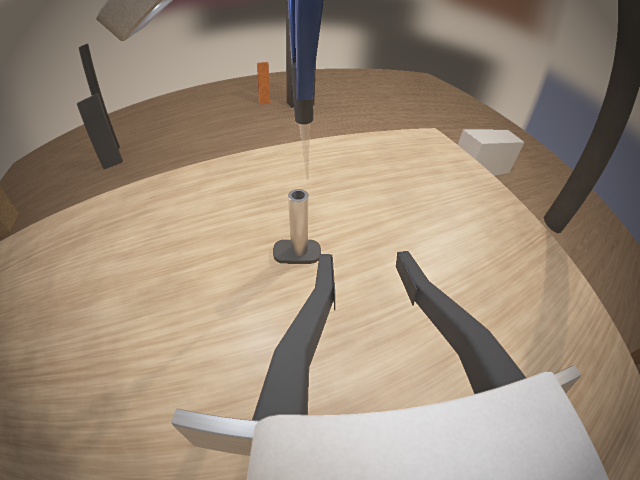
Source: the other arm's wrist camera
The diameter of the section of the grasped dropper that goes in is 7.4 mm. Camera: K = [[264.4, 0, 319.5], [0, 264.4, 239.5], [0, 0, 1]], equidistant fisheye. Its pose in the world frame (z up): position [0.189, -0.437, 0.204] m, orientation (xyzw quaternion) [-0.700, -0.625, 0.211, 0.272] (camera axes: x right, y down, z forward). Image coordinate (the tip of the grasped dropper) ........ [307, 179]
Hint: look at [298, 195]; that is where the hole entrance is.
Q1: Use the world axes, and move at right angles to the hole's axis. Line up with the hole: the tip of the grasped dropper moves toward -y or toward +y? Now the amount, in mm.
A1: 7.0 mm -y
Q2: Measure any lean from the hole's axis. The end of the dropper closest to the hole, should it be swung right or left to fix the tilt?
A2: It should be swung left.
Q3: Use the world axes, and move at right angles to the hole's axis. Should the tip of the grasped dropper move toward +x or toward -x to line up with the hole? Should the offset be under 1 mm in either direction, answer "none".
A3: -x
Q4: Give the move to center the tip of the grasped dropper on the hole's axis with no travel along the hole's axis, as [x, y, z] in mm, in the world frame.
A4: [-5.4, -7.0, 0.0]
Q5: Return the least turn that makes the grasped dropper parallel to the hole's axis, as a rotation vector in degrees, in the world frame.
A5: [-4, -6, 0]
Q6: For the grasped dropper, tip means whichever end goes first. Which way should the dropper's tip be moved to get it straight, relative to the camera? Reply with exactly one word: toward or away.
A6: toward
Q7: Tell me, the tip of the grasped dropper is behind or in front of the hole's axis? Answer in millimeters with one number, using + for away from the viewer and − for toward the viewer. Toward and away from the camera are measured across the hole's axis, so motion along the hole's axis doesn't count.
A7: -4.8
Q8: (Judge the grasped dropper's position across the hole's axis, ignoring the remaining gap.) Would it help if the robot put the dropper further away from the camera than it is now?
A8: Yes
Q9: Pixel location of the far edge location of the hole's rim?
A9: [298, 190]
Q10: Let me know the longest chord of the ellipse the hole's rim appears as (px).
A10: 14
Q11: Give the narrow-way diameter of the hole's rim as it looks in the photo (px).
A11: 9
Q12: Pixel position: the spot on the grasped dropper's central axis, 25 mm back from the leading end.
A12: [306, 154]
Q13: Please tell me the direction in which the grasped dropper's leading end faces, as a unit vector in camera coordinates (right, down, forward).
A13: [0.01, 0.56, 0.83]
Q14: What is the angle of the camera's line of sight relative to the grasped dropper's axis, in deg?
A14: 47
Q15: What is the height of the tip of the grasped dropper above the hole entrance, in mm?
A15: 20.0
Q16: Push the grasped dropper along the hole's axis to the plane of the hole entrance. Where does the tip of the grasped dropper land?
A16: [307, 198]
